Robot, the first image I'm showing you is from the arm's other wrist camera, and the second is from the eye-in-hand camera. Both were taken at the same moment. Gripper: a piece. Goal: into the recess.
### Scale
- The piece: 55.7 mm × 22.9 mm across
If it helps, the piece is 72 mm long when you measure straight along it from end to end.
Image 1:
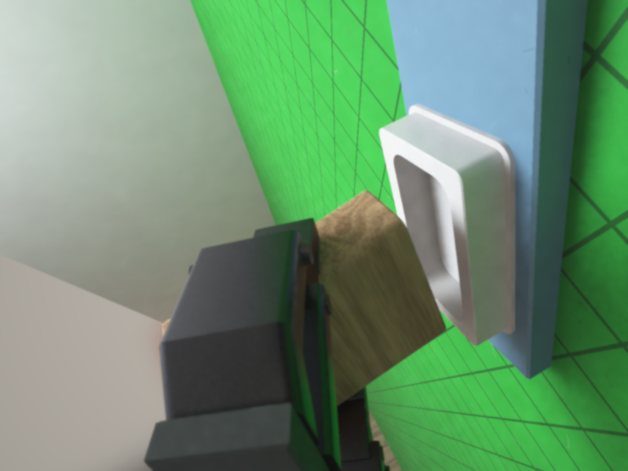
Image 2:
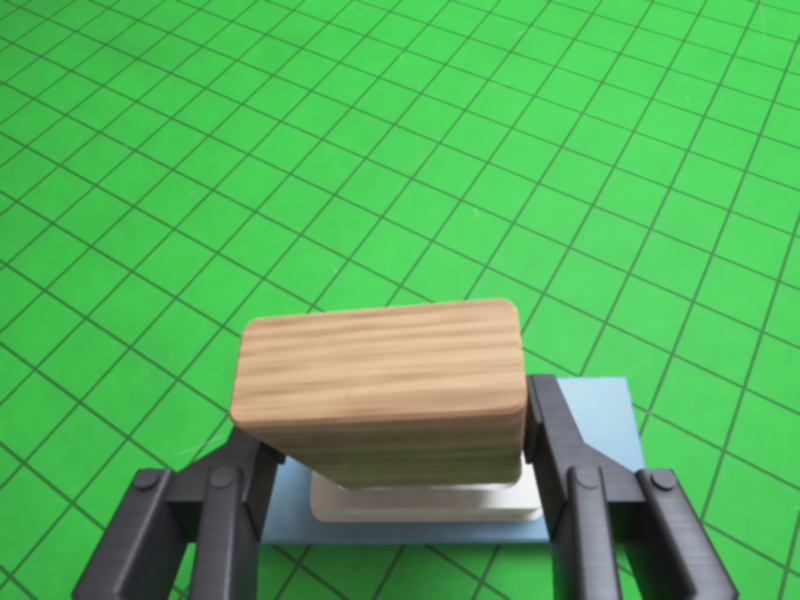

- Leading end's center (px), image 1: (409, 263)
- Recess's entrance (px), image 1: (429, 243)
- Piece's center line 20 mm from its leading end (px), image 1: (358, 298)
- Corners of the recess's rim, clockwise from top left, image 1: (389, 148), (447, 185), (465, 328), (418, 280)
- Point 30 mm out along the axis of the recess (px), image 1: (351, 286)
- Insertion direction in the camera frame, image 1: [0.88, -0.46, 0.13]
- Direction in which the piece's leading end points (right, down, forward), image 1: [0.83, -0.55, 0.05]
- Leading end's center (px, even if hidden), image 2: (425, 447)
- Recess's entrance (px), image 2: (425, 443)
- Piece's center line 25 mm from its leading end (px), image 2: (412, 426)
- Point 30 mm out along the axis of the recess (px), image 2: (424, 417)
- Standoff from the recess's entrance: 10.3 mm
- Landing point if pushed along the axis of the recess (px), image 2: (425, 455)
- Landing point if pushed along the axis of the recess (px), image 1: (436, 249)
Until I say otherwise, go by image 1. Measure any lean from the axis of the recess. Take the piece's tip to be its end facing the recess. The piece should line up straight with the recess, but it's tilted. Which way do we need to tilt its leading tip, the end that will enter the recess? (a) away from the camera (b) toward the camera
a
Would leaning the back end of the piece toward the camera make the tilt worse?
No
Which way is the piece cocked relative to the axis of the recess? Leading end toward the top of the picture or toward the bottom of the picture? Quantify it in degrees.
5 degrees up
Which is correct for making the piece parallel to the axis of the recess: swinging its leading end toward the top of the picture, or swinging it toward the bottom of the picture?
Down
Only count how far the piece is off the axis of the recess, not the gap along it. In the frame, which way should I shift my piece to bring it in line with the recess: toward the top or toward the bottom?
top
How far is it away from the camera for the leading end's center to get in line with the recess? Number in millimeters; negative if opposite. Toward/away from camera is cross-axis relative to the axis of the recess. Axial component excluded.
+2.7
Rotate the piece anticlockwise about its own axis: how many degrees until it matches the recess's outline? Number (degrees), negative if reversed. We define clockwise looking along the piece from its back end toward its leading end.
0
